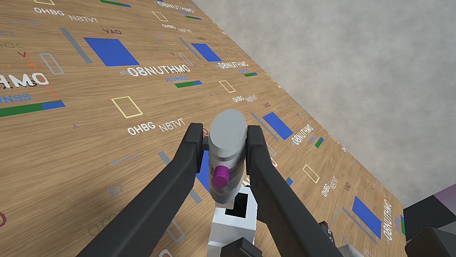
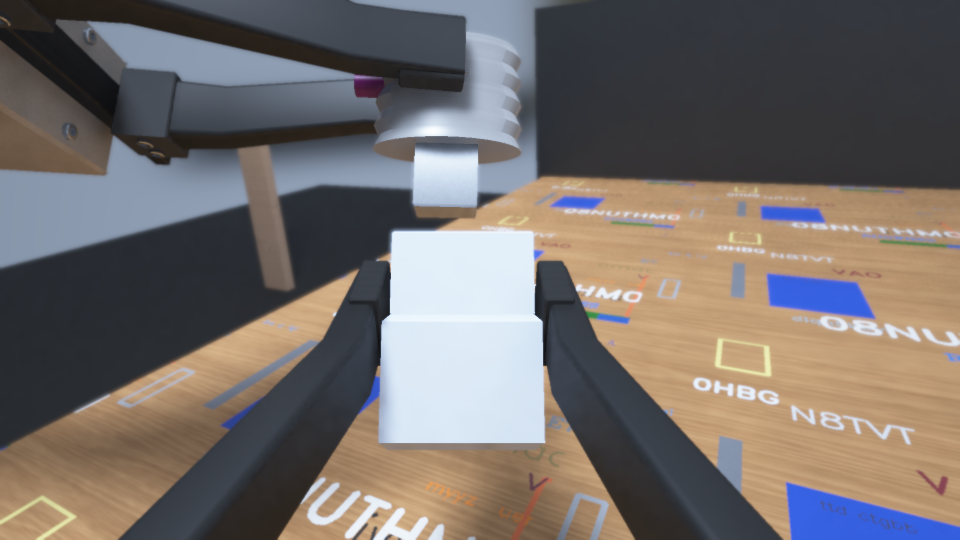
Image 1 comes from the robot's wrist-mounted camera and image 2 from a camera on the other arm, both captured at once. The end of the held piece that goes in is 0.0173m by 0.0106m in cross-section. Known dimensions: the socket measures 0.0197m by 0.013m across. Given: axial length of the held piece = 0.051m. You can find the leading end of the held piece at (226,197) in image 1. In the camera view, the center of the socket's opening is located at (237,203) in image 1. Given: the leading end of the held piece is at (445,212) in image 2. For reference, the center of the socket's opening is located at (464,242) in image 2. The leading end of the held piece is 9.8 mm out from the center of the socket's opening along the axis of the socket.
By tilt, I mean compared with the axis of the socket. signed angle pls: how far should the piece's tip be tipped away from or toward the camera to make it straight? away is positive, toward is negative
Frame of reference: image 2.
+3°
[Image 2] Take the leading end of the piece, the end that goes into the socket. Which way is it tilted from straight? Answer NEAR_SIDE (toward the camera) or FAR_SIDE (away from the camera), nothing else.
NEAR_SIDE
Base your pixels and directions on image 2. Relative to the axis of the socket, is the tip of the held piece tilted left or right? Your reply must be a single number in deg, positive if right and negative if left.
-1
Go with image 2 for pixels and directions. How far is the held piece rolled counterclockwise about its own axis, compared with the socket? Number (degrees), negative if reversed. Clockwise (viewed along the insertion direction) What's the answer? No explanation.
+2
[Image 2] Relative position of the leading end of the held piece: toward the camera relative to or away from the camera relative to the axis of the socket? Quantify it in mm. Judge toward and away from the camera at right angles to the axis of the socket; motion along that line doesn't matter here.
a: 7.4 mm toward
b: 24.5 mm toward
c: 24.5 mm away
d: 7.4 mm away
d
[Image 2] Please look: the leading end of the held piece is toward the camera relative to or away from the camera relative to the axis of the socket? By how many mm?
7.4 mm away
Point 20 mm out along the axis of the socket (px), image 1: (240,181)
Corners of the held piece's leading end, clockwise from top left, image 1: (220,187), (235,188), (232,209), (215,207)
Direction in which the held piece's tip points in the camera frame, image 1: [-0.03, 0.87, 0.50]
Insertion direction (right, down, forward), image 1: [-0.08, 0.85, 0.52]
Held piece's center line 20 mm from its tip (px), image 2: (447,145)
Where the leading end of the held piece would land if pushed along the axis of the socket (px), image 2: (445,247)
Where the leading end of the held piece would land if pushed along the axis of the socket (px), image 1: (224,208)
